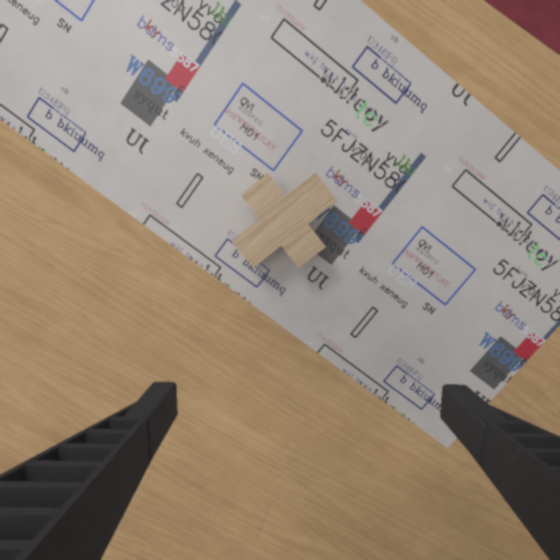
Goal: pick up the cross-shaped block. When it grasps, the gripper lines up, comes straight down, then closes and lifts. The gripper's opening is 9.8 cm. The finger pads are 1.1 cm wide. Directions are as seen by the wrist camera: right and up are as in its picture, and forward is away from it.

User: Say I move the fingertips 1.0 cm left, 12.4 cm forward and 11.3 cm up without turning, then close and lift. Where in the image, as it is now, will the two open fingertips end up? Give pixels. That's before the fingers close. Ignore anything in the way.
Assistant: (215, 188) and (346, 189)

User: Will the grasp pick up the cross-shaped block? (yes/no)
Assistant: no
